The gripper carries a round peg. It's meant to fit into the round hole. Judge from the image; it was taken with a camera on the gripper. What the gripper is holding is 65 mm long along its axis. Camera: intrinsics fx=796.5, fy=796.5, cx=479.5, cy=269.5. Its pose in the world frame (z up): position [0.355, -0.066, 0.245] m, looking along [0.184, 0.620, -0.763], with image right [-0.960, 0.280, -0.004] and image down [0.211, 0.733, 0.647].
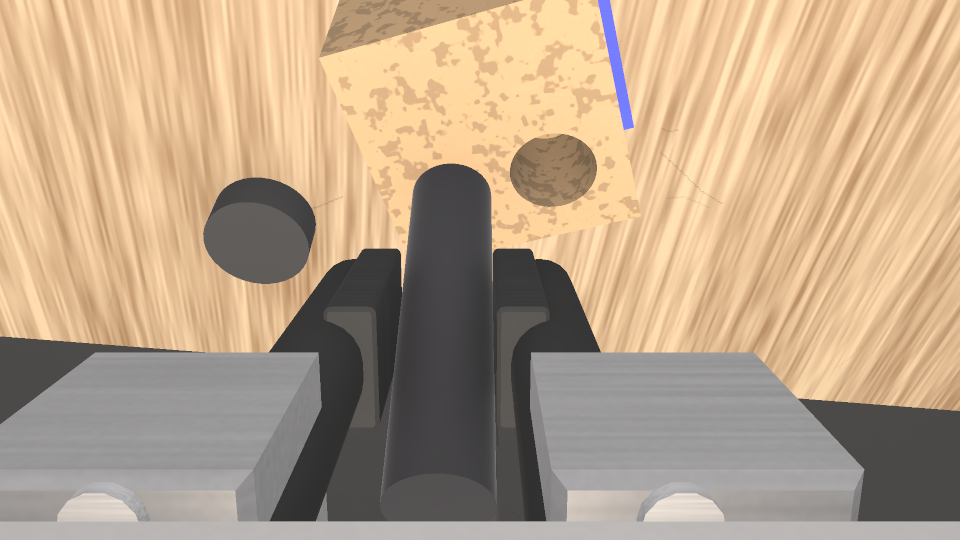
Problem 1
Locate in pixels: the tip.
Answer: [452, 196]

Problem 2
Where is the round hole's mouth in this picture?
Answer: [553, 171]

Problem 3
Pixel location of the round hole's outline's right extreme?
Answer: [596, 169]

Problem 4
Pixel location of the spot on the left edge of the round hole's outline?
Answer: [509, 172]

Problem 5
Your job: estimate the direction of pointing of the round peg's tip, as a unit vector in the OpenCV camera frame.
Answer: [0.00, -0.67, 0.75]

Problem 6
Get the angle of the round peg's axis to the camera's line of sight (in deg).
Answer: 37

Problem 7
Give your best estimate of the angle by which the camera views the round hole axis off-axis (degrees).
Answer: 34

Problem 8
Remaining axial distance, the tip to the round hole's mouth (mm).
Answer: 1.5 mm

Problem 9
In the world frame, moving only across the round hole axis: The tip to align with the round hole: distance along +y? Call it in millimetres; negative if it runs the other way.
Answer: 0.9

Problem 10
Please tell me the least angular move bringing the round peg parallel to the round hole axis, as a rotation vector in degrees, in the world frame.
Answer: [1, 0, 0]

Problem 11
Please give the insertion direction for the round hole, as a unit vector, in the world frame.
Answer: [0.00, 0.00, -1.00]

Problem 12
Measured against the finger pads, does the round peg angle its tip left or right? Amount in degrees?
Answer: 0°

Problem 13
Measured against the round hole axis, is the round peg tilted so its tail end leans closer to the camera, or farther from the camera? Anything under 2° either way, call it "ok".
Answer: ok

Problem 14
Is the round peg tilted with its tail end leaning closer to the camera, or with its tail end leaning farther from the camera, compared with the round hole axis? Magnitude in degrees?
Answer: 1° farther

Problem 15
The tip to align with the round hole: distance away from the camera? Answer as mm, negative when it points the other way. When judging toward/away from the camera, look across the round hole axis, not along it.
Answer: -3.7

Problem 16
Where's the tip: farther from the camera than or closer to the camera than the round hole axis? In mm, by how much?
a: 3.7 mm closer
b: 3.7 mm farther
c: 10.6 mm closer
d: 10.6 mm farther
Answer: b
